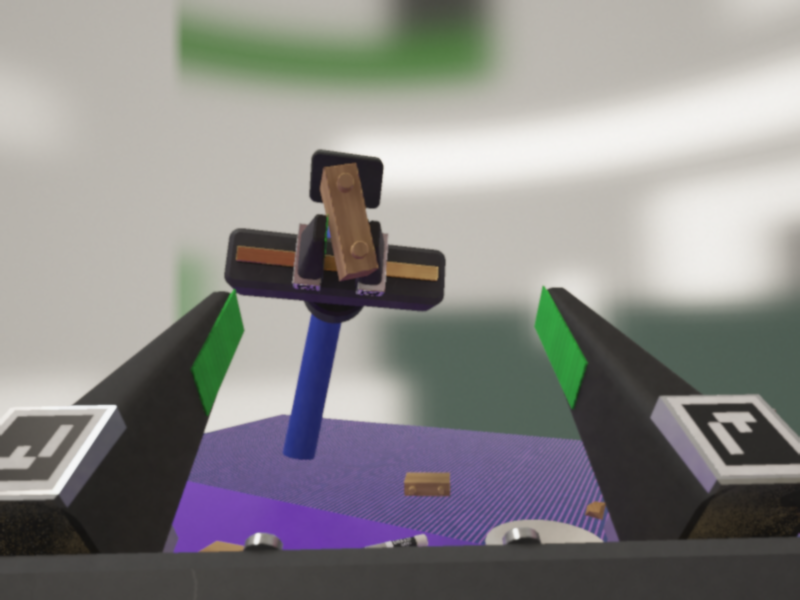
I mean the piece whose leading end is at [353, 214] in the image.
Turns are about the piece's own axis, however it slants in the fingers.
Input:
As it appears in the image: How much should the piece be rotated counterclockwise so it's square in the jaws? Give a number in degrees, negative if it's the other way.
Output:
-17

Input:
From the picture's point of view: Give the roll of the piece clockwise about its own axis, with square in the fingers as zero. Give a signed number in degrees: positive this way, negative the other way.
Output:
-17

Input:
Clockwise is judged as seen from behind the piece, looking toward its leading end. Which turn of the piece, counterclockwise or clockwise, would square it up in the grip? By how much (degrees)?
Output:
counterclockwise, 17°

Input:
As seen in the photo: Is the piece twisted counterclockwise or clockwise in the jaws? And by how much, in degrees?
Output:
counterclockwise, 17°
